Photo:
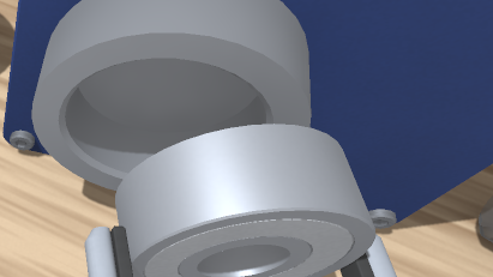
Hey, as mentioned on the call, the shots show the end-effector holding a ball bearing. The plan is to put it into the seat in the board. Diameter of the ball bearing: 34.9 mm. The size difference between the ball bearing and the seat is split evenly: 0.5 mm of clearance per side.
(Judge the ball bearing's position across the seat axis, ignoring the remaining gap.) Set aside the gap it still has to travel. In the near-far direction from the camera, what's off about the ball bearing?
It's too near the camera.

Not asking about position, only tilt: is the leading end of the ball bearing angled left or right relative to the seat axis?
Left

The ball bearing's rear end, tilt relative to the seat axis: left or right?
Right
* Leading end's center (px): x=222, y=187
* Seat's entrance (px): x=158, y=130
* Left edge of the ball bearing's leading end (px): x=115, y=202
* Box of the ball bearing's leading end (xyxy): [115, 124, 342, 231]
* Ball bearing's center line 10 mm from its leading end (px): x=236, y=241
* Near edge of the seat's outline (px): x=159, y=63
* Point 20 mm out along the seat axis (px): x=147, y=222
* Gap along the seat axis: 1.34 cm
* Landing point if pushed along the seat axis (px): x=225, y=124
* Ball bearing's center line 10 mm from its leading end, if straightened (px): x=219, y=239
